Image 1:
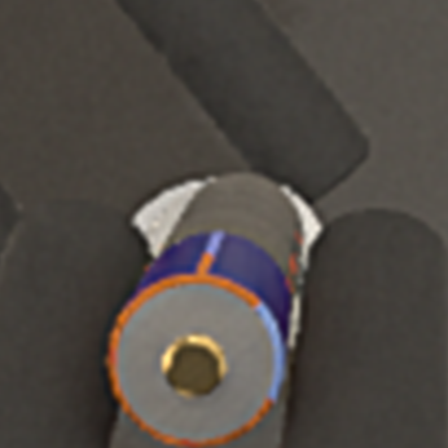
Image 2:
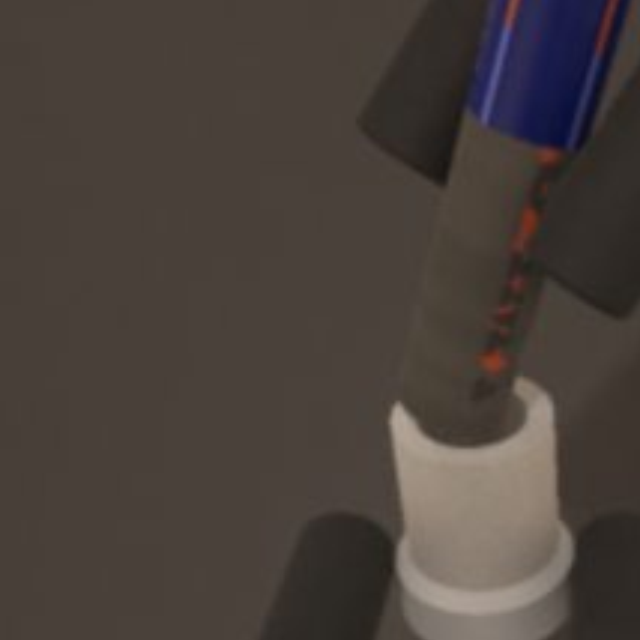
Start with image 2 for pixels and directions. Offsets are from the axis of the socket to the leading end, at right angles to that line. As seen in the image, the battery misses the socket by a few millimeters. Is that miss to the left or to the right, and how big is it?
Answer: To the left, 2 mm
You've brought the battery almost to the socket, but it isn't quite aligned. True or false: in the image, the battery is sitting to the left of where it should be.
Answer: True
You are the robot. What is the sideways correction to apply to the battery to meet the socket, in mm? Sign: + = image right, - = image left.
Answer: +2 mm
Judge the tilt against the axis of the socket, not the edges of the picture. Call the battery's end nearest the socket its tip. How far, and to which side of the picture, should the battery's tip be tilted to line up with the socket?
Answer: 18° to the right
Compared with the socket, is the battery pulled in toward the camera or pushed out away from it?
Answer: Pulled in
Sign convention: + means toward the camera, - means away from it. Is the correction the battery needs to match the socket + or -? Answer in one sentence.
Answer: The correction is -.
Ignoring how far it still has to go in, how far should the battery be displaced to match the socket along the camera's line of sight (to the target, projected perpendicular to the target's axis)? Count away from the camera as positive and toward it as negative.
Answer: +2 mm
